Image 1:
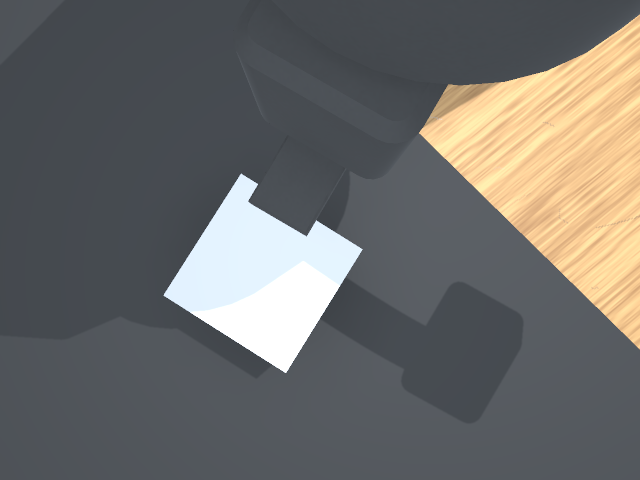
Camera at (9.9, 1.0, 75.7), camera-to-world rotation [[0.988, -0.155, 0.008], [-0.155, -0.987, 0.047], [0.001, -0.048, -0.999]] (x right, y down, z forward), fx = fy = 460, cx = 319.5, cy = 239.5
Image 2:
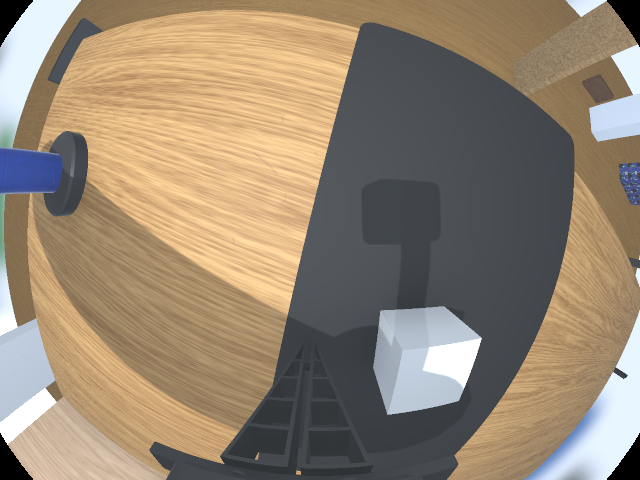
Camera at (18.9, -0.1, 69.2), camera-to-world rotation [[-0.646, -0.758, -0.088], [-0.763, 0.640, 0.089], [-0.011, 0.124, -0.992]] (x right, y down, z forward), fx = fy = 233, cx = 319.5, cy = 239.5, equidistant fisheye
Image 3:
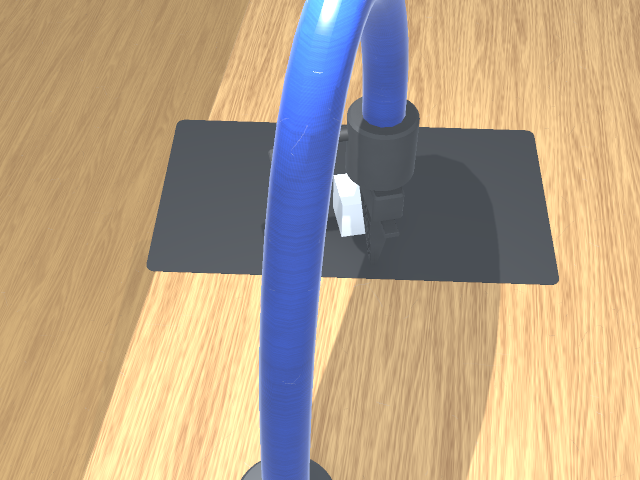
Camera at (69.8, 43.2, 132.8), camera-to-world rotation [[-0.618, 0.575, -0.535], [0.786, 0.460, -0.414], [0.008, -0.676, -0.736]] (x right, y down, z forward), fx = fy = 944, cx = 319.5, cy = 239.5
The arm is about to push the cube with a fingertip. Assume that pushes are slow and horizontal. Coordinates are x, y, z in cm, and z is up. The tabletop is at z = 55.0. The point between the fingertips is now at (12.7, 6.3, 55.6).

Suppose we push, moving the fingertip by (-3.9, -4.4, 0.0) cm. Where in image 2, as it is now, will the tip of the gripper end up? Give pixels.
(394, 344)

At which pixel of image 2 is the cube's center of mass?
(420, 357)

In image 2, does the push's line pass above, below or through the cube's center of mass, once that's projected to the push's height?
Through it

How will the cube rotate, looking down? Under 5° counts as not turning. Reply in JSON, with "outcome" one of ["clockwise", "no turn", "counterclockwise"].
{"outcome": "no turn"}
